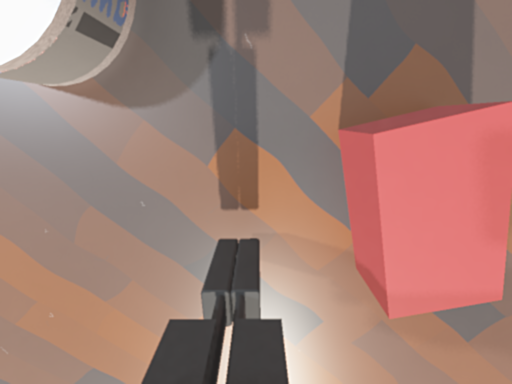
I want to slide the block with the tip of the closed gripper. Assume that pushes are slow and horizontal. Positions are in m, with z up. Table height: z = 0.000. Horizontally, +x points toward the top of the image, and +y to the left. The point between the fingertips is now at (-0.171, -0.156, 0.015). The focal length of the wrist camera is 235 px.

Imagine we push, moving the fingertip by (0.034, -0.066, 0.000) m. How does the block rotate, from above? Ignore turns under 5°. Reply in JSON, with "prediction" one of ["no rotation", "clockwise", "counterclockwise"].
{"prediction": "clockwise"}

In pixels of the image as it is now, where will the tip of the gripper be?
(388, 185)

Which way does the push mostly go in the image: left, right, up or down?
right

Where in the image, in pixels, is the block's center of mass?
(414, 208)

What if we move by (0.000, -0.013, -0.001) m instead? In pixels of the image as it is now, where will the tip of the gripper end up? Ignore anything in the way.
(266, 251)

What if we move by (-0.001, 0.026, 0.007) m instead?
(180, 261)
